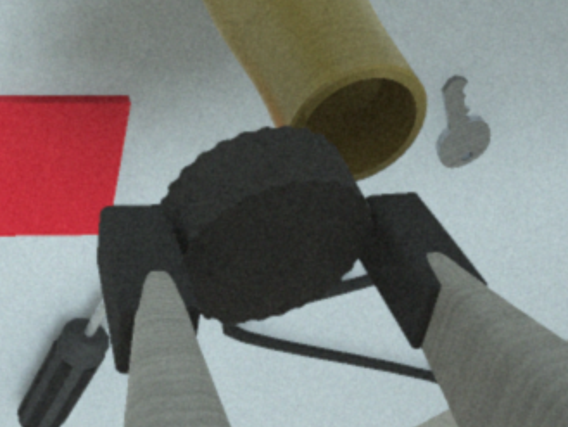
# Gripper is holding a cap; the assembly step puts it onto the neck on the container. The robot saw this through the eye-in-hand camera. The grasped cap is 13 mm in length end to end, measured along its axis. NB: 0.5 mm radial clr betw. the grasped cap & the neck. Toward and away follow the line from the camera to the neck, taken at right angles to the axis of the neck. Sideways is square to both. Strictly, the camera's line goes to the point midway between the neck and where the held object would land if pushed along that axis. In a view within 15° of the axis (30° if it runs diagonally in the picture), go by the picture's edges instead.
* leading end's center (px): [252, 202]
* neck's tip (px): [359, 129]
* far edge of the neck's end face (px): [375, 174]
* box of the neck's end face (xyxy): [290, 68, 426, 184]
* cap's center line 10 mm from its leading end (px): [271, 245]
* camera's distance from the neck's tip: 15.1 cm
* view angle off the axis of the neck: 47°
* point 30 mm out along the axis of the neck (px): [427, 259]
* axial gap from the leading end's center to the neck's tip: 5.0 mm
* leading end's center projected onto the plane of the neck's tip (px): [245, 182]

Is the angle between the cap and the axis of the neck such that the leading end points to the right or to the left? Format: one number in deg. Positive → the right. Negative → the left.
-3

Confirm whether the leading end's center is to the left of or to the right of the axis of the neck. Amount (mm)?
21.7 mm left

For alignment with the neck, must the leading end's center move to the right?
yes
